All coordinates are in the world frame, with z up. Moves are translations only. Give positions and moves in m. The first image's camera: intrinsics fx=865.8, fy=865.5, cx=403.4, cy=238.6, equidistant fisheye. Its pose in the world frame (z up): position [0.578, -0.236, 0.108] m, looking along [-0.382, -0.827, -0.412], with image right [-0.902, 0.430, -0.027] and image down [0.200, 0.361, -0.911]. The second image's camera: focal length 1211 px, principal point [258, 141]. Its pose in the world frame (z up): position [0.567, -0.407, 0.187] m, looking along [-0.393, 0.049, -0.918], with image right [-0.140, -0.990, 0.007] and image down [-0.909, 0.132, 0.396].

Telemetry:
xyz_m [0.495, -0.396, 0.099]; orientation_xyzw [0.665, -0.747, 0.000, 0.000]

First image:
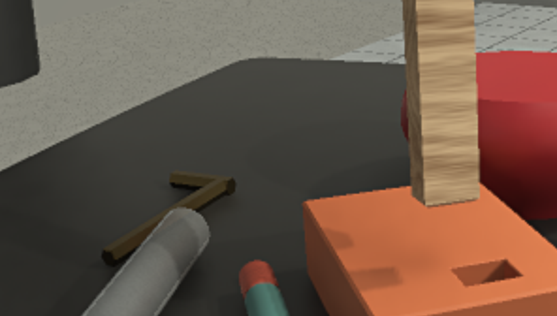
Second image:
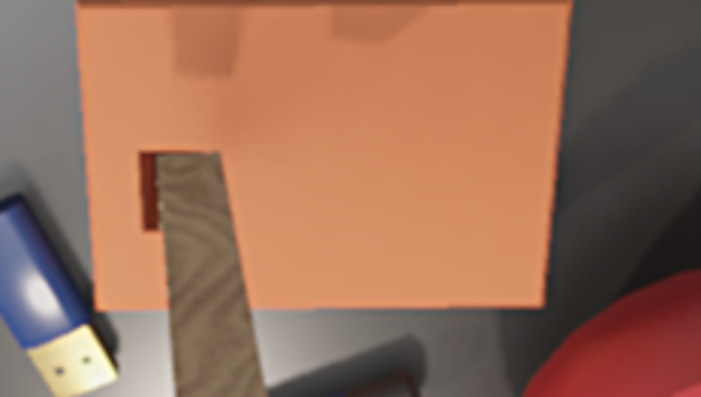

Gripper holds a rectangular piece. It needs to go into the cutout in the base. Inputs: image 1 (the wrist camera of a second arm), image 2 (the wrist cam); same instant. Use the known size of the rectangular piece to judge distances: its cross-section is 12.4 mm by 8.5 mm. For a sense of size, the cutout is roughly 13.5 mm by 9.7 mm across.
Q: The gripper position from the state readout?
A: [0.495, -0.396, 0.099]
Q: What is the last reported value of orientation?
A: [0.665, -0.747, 0.000, 0.000]
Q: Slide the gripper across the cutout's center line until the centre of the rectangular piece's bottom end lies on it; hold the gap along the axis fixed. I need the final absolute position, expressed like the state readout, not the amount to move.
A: [0.487, -0.391, 0.099]
